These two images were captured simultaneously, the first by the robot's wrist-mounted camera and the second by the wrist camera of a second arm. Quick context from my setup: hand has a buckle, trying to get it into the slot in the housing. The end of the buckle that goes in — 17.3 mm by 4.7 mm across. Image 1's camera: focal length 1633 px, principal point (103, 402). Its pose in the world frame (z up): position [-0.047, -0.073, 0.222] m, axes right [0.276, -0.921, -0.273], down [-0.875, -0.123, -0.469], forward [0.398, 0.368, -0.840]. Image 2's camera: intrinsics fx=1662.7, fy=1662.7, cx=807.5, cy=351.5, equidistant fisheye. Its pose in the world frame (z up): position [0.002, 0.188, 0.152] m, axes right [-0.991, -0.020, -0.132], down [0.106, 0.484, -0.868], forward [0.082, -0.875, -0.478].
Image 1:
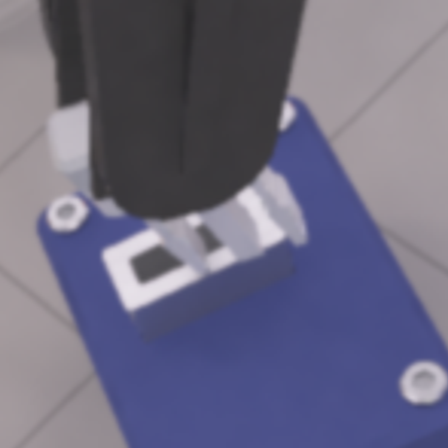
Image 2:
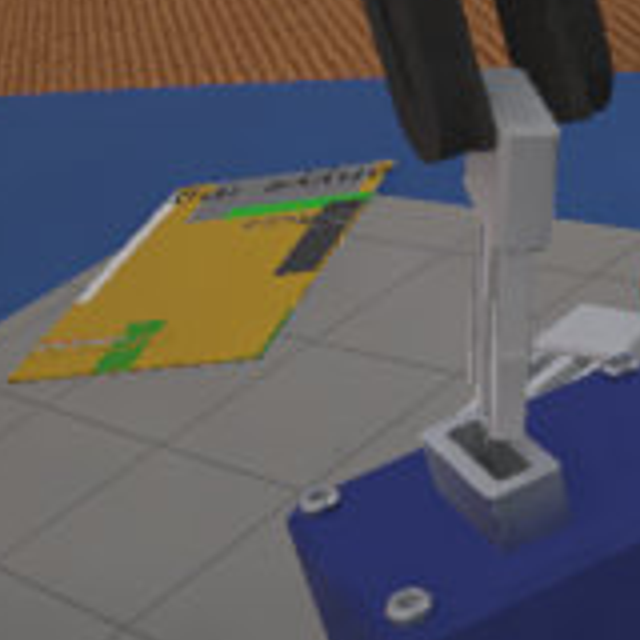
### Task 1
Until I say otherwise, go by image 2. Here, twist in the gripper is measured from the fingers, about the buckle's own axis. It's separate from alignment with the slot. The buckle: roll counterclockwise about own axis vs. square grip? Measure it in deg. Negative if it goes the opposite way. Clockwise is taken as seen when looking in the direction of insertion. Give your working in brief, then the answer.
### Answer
Across its leading end, its midline runs from (478, 409) to (511, 406)
Square in the fingers, that would run from (479, 411) to (510, 404)
So it's rolled about 12° clockwise
Final answer: -12

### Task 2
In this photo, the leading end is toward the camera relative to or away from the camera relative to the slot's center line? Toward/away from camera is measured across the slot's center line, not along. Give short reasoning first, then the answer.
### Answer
Image 2: leading end at (495, 407), slot at (487, 449)
Image 1: leading end at (248, 242), slot at (192, 244)
Let g be the gap along the axis, d the offset away from image 2's camera, and s the offset to the right in image 2
s ≈ 2.4 mm
In image 2 it looks 5.3 mm out along the axis: 0.87 g + 0.49 d = 5.3
In image 1 it looks 7.1 mm across the axis (right is positive): 0.96 d - 0.27 s = 7.1
Solving: g = 1.5 mm, d = 8.1 mm
Final answer: away

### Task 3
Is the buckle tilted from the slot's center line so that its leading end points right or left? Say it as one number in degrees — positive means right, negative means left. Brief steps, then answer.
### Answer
Leading end at (495, 407)
30 mm back along its center line: (506, 212)
If it were straight, that would be at (445, 212)
The difference has a component of 58.0 px right
At about 7.63 px/mm, that's 58.0 / 7.63 = 7.6 mm
Its top leans asin(7.6 / 30) = 15° that way, so its leading end points left
Final answer: -15

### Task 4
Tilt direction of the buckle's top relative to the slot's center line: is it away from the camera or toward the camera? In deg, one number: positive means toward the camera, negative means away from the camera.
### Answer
+5

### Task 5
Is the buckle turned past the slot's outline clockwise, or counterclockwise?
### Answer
clockwise

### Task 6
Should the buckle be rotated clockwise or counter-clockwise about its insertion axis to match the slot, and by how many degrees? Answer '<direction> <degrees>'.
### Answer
counter-clockwise 14

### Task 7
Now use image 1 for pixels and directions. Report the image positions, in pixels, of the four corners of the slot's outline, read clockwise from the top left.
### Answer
(126, 258), (244, 202), (259, 231), (139, 287)

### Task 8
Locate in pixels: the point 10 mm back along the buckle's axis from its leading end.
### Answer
(228, 219)

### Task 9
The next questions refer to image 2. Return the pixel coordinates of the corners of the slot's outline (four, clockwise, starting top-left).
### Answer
(443, 432), (477, 417), (534, 466), (498, 483)

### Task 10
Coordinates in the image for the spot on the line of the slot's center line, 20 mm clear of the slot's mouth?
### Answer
(453, 319)

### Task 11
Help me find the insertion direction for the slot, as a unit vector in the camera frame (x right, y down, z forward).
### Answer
[0.13, 0.87, 0.48]

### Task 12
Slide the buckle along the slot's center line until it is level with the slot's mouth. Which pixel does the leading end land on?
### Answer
(497, 417)

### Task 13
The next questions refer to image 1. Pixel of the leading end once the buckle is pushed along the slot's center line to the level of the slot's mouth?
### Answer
(251, 249)

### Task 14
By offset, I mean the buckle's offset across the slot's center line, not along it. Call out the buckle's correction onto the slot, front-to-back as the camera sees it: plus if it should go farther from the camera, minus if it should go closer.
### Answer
+4.3 mm
